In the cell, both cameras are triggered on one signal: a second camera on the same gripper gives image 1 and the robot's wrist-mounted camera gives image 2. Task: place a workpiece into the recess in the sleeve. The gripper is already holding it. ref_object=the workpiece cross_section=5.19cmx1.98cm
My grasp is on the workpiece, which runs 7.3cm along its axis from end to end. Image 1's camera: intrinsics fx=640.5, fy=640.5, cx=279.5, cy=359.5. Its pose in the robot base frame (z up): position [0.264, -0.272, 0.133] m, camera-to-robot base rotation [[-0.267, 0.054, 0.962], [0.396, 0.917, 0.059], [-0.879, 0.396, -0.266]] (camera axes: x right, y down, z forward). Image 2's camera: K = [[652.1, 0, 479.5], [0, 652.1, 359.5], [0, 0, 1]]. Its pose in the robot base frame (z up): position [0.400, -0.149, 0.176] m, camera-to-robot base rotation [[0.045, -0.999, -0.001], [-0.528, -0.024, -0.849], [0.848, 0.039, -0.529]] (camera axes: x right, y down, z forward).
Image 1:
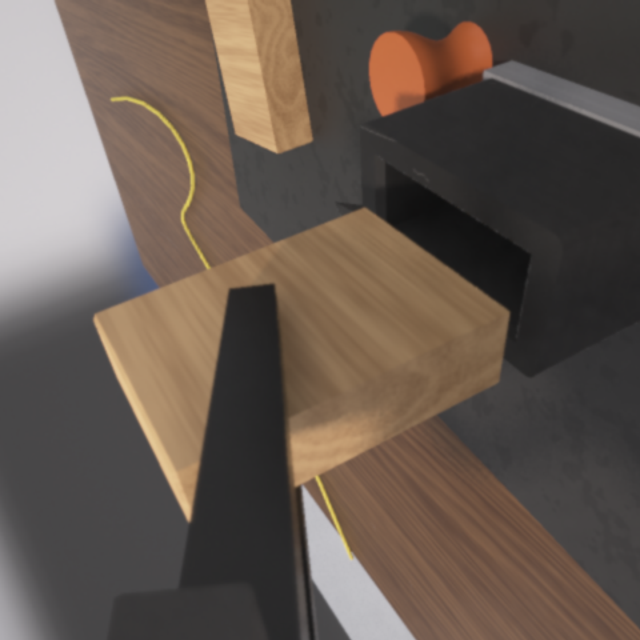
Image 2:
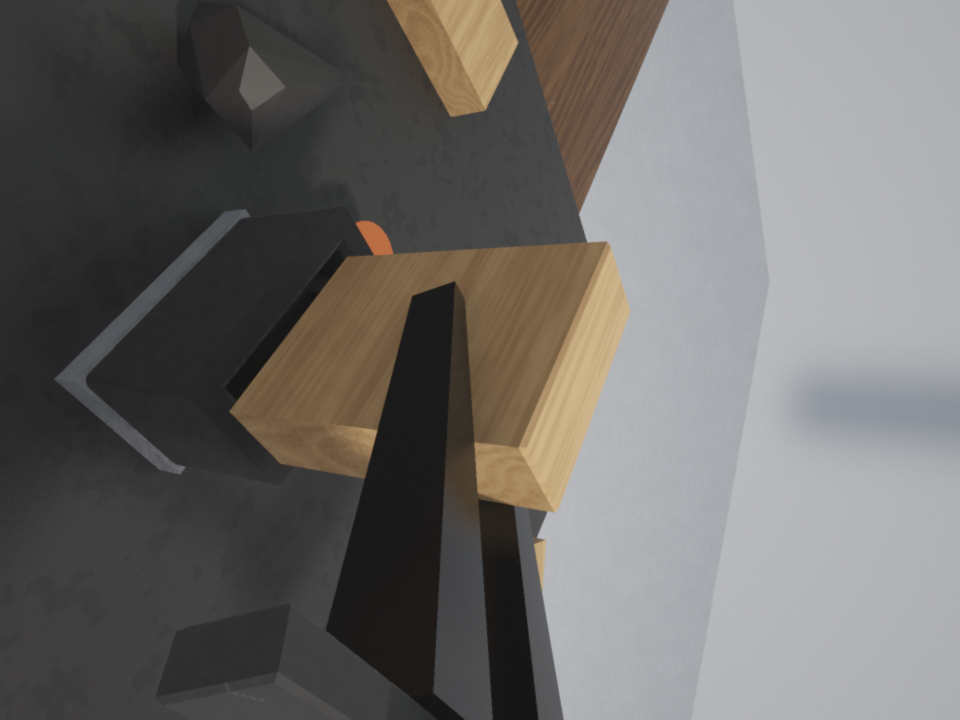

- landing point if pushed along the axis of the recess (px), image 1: (463, 272)
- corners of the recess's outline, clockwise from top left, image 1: (379, 164), (524, 257), (510, 332), (379, 231)
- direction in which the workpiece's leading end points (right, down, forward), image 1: [0.88, -0.40, 0.27]

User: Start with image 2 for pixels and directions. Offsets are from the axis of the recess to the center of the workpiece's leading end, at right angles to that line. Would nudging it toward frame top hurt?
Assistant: No
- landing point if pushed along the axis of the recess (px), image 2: (286, 353)

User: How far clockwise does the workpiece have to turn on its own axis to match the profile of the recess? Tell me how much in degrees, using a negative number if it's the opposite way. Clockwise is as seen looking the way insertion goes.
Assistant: 1
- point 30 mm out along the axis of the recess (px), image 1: (336, 287)
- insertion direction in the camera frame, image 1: [0.88, -0.40, 0.27]
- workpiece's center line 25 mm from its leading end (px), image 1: (339, 327)
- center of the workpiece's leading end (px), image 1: (429, 287)

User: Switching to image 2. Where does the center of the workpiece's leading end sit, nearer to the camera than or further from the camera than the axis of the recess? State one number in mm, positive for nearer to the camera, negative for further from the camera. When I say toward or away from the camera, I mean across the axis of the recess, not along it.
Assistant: 8.8

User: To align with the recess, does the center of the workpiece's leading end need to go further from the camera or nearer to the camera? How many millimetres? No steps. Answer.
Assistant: 8.8 mm further
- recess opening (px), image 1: (440, 242)
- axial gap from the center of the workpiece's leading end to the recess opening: 9.8 mm
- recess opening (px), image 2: (312, 339)
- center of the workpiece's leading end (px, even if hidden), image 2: (313, 354)
